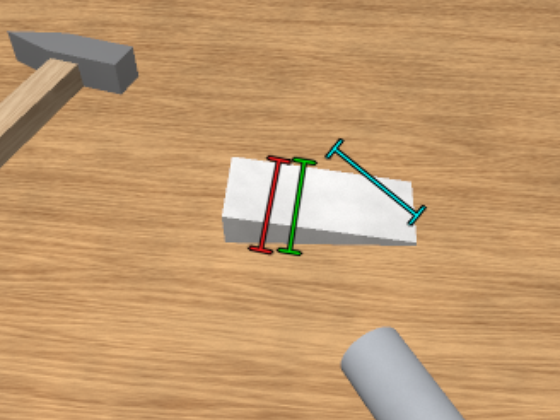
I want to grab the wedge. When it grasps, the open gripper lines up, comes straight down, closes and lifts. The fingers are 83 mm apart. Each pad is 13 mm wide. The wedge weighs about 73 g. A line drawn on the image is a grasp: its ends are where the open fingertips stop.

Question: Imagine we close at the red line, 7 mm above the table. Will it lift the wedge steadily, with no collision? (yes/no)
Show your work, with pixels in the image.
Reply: Open fingertips: (260, 250) and (279, 159)
Way in: clear.
The fingers overlap it by 12 mm from their tips.
Width at the pads: 55 mm
Once gripped, the pads press on it head-on.
Weight: about 73 g
Center of mass: (298, 203), 18 mm horizontally from the middle of where it's gripped
The pads can hold that.
Answer: yes
